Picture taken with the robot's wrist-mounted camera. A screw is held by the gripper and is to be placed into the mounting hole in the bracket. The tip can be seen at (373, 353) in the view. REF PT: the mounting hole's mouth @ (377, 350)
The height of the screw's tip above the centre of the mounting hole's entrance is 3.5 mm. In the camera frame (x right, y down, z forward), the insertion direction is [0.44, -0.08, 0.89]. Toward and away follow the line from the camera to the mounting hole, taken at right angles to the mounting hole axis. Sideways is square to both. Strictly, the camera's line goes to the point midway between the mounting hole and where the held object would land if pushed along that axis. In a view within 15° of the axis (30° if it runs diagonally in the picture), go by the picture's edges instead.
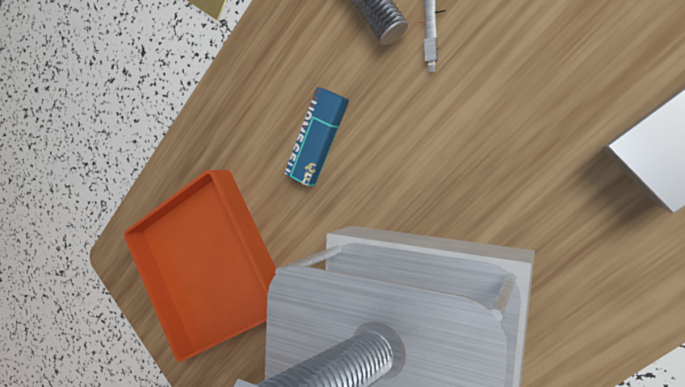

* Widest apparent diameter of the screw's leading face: 45 px
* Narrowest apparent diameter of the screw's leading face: 35 px
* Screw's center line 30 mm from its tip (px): (332, 377)
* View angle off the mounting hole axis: 31°
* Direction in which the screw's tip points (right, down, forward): [0.56, -0.01, 0.83]
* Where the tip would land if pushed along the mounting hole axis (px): (376, 350)
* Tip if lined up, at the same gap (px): (374, 353)
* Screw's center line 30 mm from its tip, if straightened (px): (342, 386)

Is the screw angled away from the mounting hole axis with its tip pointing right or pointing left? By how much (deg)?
Right, 9°
